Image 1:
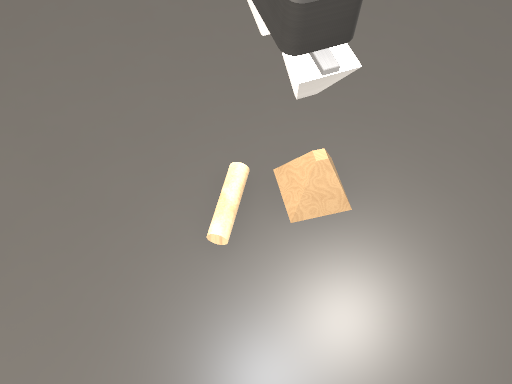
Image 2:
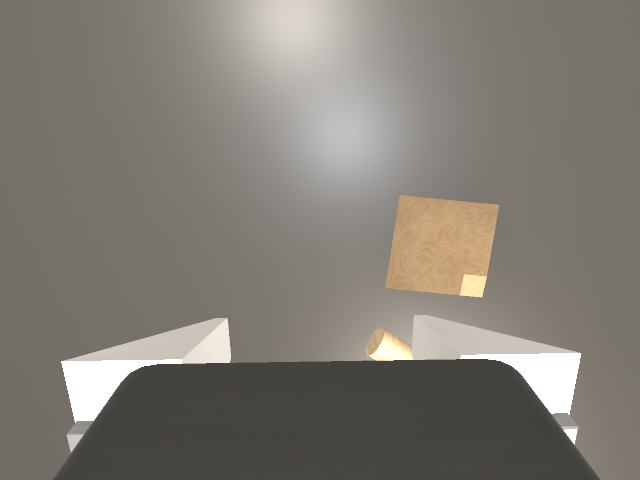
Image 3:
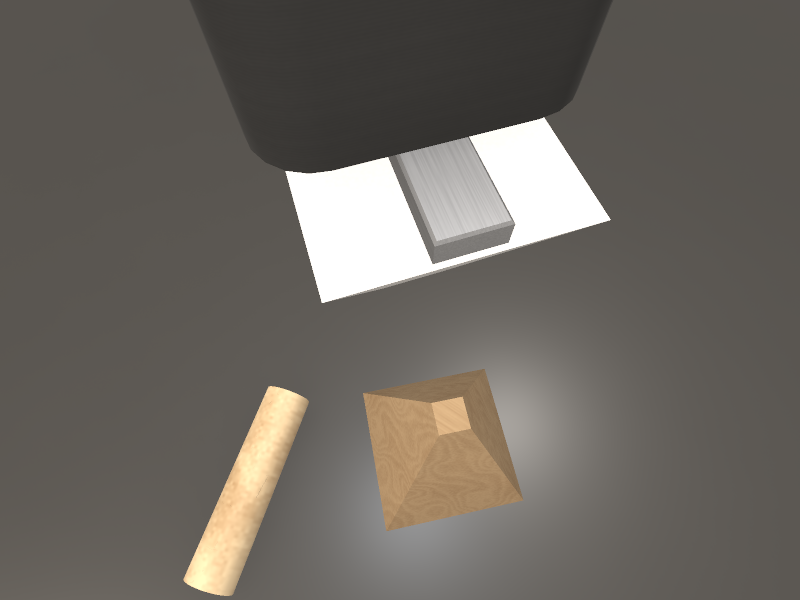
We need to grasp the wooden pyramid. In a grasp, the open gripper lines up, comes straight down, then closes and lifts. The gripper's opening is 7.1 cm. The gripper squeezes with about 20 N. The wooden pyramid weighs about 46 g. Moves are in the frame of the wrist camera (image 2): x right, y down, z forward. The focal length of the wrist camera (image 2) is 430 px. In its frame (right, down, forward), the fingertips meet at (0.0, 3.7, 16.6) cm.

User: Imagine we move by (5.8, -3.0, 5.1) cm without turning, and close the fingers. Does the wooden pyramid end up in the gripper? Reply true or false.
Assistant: true

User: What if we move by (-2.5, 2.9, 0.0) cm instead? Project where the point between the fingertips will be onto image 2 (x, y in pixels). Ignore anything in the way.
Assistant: (255, 410)

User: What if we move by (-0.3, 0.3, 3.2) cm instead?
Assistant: (313, 326)

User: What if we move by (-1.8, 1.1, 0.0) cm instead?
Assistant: (273, 364)

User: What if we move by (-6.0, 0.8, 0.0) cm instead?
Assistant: (167, 356)
